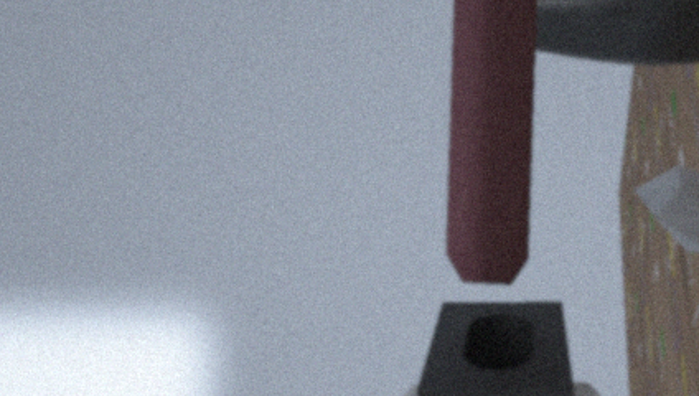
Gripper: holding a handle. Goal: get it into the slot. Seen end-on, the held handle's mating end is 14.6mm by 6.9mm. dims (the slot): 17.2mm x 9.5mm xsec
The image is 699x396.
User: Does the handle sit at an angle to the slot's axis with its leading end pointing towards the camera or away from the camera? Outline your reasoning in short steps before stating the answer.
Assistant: If it were straight, the handle would be seen about 68° from end-on
It's seen about 92° from end-on
Its back end leans 92 - 68 = 24° away from the camera, so its leading end points towards the camera
Final answer: Towards

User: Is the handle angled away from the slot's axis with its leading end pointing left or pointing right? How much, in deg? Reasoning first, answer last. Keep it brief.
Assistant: Leading end at (487, 283)
30 mm back along its center line: (494, 82)
If it were straight, that would be at (480, 69)
The difference has a component of 13.3 px right
At about 7.18 px/mm, that's 13.3 / 7.18 = 1.9 mm
Its back end leans asin(1.9 / 30) = 4° that way, so its leading end points left
Final answer: Left, 4°

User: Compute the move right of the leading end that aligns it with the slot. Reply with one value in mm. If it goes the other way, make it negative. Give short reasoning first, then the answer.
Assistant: Leading end at (487, 283), slot at (499, 339)
Gap along the axis ≈ 4.8 mm
Pushed straight in, it lands at (488, 313)
Its miss has a component of 10.0 px left
Scale that way ≈ 6.84 px/mm
Offset = 10.0 / 6.84 = 1.5 mm
Final answer: 1.5

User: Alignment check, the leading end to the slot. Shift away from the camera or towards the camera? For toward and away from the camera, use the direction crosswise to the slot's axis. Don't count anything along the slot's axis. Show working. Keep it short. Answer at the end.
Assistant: Leading end at (487, 283), slot at (499, 339)
Gap along the axis ≈ 4.8 mm
Pushed straight in, it lands at (488, 313)
Its miss has a component of 26.9 px away from the camera
Scale that way ≈ 2.96 px/mm
Offset = 26.9 / 2.96 = 9.1 mm
Final answer: Towards

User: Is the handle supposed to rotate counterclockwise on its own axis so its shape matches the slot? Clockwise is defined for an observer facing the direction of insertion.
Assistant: Yes
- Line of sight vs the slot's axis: 63°
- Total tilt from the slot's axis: 24°
